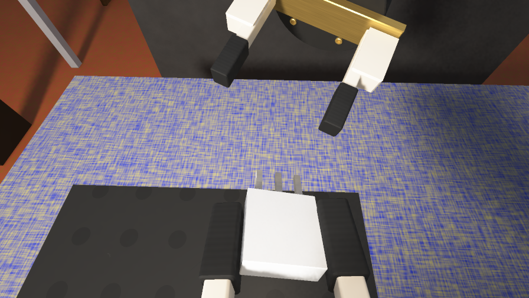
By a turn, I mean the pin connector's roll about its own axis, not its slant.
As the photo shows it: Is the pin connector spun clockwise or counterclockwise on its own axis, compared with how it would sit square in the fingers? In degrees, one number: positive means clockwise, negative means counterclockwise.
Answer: 14.8

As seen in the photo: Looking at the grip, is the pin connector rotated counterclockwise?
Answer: No

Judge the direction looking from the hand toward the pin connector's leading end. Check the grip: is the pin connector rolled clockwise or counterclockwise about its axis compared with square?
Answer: Clockwise
